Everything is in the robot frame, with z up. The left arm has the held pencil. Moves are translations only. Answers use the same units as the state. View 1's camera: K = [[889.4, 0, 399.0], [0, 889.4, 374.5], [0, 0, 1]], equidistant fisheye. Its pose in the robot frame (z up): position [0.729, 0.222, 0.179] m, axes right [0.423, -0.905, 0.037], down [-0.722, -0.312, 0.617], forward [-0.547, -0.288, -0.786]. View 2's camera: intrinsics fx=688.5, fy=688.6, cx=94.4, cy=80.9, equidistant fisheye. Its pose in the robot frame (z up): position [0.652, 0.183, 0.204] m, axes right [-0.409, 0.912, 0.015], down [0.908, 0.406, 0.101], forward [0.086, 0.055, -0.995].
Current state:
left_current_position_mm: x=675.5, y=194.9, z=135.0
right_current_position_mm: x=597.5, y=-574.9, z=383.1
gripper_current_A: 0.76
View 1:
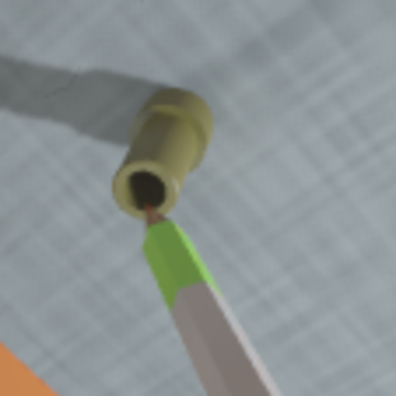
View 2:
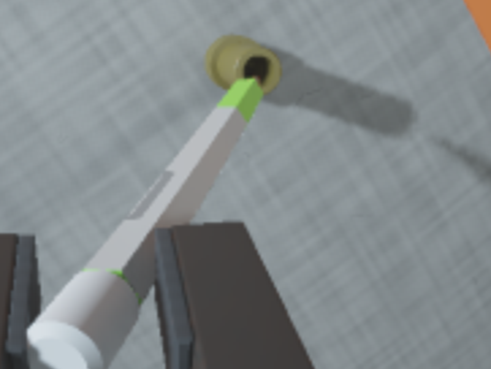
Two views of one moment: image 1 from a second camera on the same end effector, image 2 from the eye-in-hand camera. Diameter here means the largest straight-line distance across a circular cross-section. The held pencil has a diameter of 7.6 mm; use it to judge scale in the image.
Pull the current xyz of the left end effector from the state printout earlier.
x=675.5, y=194.9, z=135.0
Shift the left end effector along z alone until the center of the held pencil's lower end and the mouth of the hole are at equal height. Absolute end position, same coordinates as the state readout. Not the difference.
x=675.5, y=194.9, z=126.7
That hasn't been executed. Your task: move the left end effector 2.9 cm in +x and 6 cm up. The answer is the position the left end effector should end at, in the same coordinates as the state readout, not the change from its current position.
x=704.5, y=194.9, z=195.0
